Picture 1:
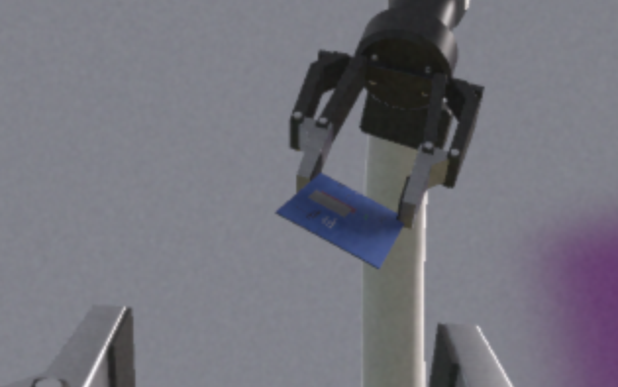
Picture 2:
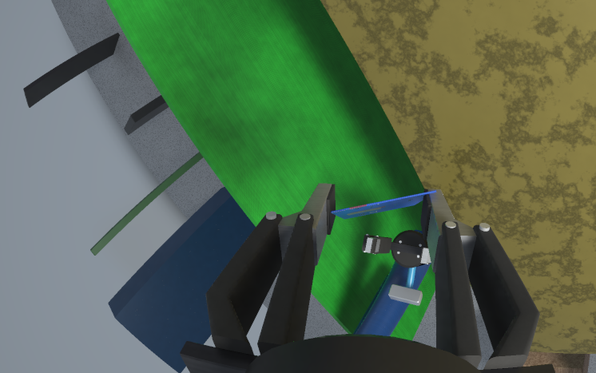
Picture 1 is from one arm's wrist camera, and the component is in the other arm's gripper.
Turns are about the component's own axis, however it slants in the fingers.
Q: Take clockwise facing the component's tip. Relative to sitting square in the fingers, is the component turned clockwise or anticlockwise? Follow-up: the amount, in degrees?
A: Clockwise, 14.5°
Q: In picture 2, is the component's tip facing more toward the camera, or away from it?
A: Away
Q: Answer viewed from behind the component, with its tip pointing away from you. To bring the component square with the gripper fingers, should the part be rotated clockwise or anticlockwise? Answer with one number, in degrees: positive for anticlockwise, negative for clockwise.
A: -14.5
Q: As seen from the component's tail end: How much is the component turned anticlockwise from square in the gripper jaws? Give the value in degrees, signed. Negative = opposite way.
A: +14.5
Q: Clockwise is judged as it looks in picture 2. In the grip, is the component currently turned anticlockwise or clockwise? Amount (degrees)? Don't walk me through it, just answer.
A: Anticlockwise, 14.5°
